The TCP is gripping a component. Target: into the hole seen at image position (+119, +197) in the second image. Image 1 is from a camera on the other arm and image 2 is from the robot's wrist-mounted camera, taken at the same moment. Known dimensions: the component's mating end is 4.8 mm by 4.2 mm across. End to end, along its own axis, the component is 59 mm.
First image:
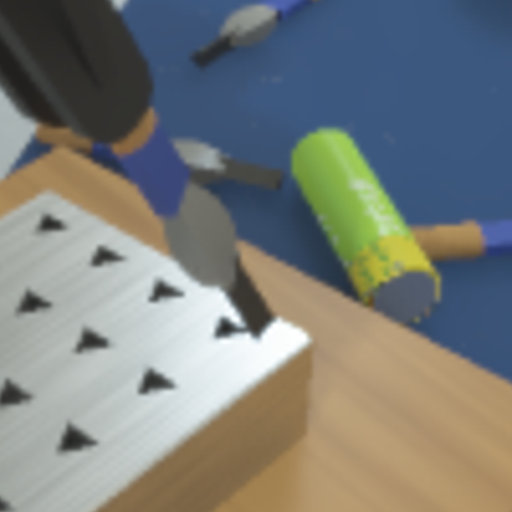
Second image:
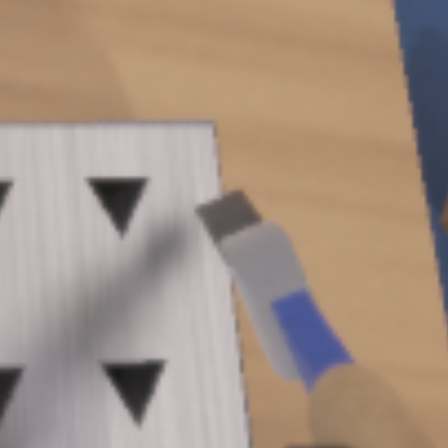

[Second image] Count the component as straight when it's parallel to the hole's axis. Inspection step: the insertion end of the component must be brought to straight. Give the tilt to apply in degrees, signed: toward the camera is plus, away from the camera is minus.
19°

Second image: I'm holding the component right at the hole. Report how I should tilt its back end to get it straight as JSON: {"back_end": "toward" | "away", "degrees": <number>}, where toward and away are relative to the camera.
{"back_end": "away", "degrees": 19}

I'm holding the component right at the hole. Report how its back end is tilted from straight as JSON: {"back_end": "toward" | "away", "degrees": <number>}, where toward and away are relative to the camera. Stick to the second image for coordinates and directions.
{"back_end": "toward", "degrees": 19}

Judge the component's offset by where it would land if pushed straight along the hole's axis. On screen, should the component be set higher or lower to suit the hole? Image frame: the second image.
higher

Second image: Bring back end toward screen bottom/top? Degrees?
Toward screen top, 19°

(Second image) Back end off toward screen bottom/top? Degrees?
Toward screen bottom, 19°

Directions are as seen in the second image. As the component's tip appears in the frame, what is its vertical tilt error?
Tip tilted up

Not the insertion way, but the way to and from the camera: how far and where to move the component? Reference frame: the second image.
6.9 mm closer to the camera

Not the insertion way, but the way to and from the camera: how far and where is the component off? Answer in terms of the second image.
6.9 mm too far from the camera

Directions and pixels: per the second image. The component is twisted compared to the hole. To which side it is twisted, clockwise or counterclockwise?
Counterclockwise

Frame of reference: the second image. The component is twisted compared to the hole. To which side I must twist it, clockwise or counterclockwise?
Clockwise
